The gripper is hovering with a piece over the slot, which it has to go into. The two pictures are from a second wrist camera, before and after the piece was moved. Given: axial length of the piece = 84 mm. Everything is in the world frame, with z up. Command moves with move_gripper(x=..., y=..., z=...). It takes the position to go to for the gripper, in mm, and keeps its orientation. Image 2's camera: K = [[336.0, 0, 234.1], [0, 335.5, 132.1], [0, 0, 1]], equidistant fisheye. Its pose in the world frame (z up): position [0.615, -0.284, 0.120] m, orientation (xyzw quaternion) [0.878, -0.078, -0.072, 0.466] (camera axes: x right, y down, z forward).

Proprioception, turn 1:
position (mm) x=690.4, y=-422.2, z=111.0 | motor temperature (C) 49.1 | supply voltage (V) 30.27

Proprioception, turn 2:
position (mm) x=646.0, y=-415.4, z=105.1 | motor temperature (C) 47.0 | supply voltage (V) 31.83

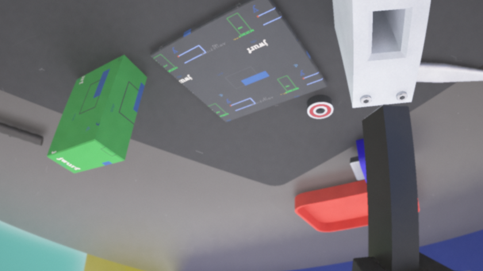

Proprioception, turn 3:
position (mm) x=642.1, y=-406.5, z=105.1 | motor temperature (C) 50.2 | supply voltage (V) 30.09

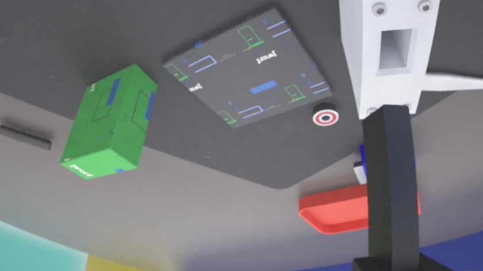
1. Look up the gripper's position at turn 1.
x=690.4, y=-422.2, z=111.0

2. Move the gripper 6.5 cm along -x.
move_gripper(x=577.1, y=-406.5, z=105.1)
